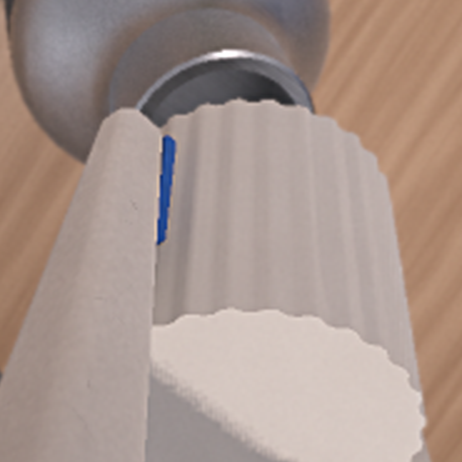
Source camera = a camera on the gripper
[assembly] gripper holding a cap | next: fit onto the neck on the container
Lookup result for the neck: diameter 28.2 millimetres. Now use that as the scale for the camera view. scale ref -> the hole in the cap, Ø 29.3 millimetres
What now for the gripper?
Tilt the cap's tail end 17° right, pivoting on its leading end. Shift the cap 0.5 mm right and 0.9 mm away from the camera. Then slide it straight on.
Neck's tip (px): [223, 141]
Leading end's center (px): [251, 211]
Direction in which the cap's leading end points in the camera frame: [0.00, -0.53, 0.85]
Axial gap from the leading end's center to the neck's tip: 17.7 mm
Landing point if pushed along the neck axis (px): [217, 138]
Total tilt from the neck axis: 17°
